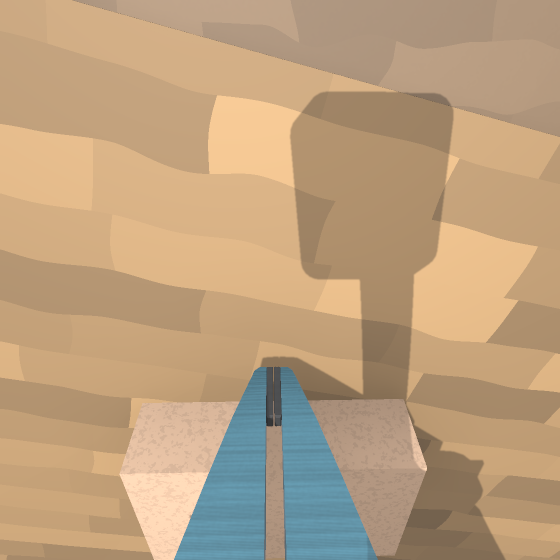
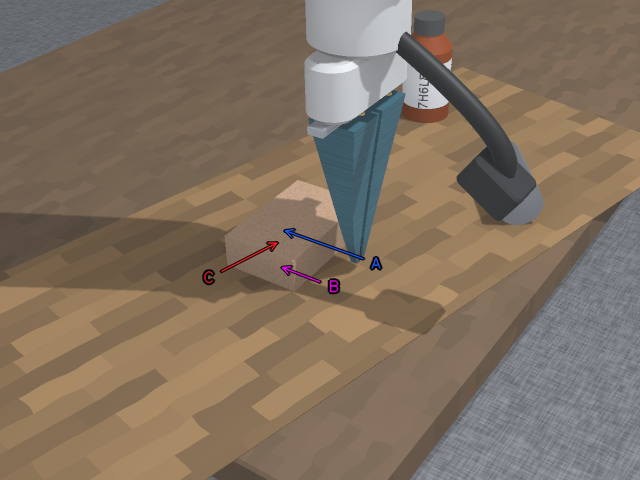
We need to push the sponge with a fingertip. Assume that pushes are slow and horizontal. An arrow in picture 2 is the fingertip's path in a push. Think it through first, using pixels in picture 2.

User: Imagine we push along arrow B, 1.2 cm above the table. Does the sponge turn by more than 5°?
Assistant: Center of mass: [296, 232]
Path: [320, 281] to [282, 267]
Looking along the push, its line passes 4.1 cm left of the center of mass.
Pushing on the left turns it clockwise.
Answer: Yes
